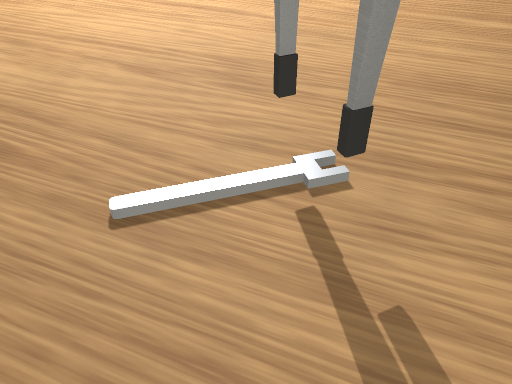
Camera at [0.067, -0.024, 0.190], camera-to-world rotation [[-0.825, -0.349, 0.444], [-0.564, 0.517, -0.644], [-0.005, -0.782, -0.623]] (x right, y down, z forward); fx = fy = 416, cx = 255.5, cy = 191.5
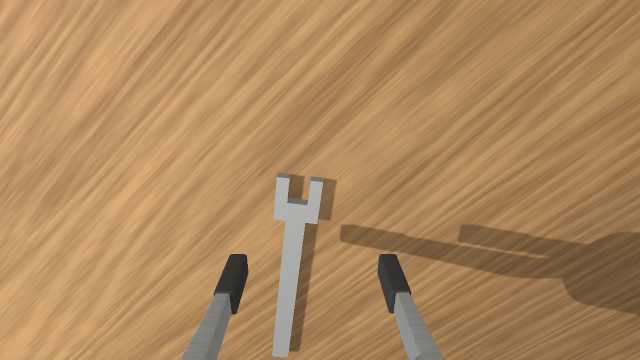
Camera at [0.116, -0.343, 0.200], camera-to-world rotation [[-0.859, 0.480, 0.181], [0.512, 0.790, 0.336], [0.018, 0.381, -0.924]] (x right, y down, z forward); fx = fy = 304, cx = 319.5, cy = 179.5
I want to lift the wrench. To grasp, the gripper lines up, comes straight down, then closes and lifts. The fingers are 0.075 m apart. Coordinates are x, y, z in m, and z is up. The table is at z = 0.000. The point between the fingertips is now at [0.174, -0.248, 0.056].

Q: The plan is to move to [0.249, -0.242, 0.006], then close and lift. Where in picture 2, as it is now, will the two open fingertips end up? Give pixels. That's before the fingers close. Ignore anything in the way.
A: [186, 269] and [283, 269]

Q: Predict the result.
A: A finger hits the wrench on the way in.
